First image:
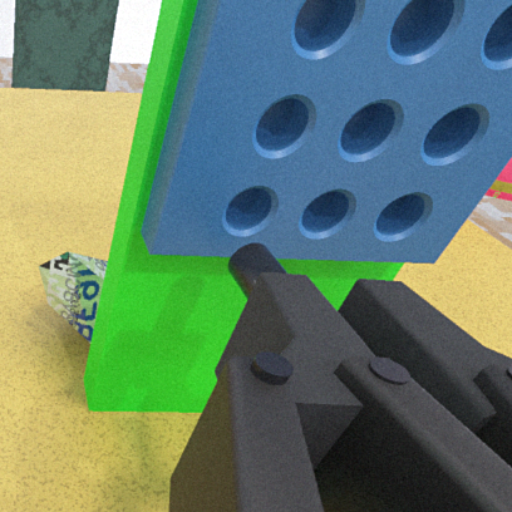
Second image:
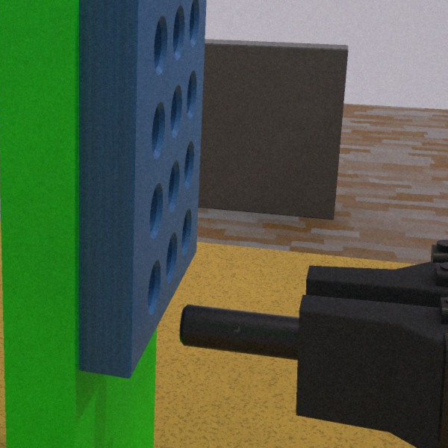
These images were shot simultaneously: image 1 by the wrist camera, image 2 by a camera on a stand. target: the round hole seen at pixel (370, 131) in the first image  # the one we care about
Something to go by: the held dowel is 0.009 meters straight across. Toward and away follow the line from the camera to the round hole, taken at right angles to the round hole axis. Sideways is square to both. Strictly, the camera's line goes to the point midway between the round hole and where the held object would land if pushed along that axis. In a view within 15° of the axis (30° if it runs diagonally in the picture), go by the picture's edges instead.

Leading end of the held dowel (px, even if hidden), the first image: [246, 258]
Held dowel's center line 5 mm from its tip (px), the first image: [255, 271]
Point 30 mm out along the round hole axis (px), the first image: [470, 200]
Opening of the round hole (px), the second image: [174, 186]
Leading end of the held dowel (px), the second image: [182, 324]
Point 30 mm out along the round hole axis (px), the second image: [308, 199]
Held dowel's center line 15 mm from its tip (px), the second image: [252, 333]
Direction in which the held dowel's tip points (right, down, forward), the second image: [-0.96, -0.07, 0.27]
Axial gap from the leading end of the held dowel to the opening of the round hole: 0.0064 m
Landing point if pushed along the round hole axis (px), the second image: [153, 320]
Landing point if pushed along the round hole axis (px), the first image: [237, 243]
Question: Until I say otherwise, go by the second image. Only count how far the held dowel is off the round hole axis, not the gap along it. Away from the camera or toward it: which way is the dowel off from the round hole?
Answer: toward
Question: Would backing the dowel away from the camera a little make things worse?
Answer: No
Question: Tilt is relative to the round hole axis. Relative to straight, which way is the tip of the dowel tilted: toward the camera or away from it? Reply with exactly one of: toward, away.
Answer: toward
